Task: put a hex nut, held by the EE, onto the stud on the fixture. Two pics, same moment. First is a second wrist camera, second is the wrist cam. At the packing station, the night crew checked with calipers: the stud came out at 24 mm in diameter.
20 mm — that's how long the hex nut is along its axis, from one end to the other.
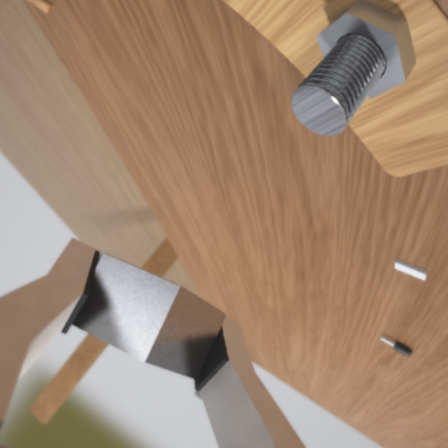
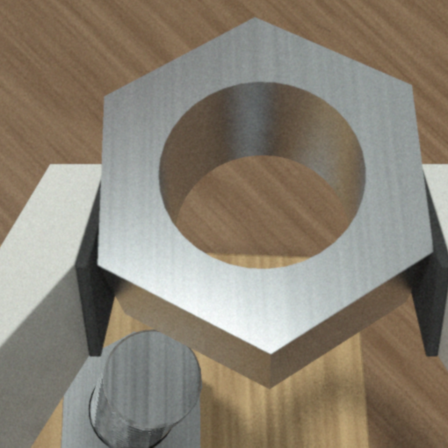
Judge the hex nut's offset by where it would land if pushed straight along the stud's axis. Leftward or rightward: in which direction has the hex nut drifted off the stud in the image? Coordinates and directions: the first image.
Leftward
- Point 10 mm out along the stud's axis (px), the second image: [158, 368]
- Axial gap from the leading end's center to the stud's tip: 87.0 mm
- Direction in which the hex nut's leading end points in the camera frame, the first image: [0.43, -0.90, 0.06]
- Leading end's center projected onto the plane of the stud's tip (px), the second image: [174, 359]
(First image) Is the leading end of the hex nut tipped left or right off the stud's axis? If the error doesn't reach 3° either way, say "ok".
Left
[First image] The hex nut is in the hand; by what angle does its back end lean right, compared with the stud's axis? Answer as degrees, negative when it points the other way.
13.2
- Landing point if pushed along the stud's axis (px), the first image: [301, 107]
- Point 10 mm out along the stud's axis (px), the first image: [305, 127]
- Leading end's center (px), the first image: [157, 283]
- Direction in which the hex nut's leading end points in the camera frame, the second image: [0.00, 0.39, 0.92]
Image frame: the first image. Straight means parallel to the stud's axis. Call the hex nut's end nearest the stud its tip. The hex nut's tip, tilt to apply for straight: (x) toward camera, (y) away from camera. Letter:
y
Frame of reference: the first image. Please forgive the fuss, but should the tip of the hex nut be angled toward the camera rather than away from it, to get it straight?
No
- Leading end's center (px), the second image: [262, 233]
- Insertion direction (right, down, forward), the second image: [-0.24, 0.37, 0.90]
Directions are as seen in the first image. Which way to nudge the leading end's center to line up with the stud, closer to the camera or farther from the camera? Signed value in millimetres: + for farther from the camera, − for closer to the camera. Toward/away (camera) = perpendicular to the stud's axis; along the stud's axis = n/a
-3.1
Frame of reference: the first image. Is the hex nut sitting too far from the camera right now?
Yes
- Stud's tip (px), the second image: [153, 377]
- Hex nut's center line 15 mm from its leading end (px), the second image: [262, 189]
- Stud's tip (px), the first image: [317, 112]
